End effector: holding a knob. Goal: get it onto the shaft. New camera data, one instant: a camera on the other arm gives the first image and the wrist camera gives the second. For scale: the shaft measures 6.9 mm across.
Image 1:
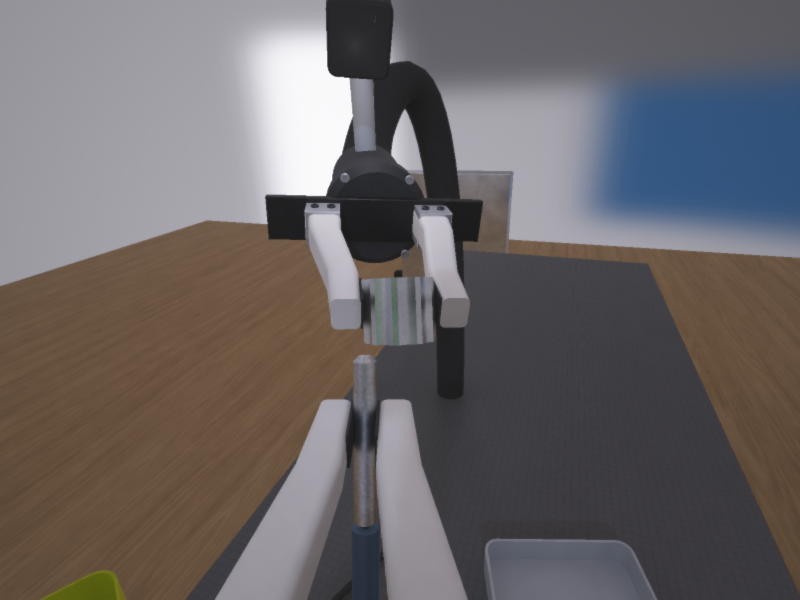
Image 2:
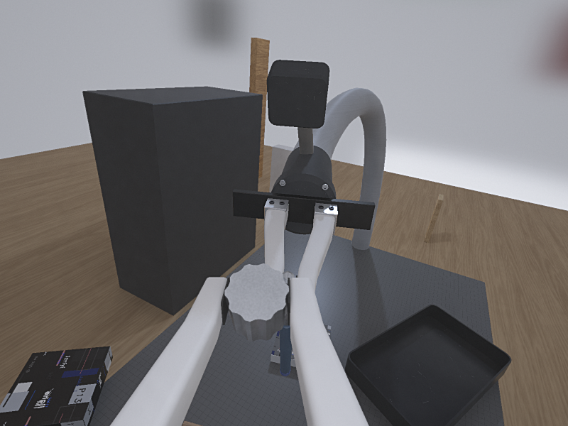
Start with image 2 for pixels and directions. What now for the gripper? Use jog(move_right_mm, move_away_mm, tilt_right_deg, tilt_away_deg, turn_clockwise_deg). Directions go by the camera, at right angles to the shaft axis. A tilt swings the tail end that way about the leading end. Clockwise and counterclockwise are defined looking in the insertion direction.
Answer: jog(14.0, 18.9, -2, 3, 0)
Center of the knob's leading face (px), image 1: (400,341)
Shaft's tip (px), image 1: (364,356)
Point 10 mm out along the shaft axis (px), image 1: (364,321)
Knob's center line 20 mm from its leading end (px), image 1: (397,281)
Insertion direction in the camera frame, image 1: [0.00, 1.00, 0.05]
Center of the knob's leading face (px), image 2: (258,313)
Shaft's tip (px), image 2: (287,275)
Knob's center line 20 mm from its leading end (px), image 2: (257,291)
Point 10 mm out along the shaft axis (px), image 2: (287,263)
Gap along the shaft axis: 1.2 mm
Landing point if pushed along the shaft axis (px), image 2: (258,314)
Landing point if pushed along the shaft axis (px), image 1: (400,344)
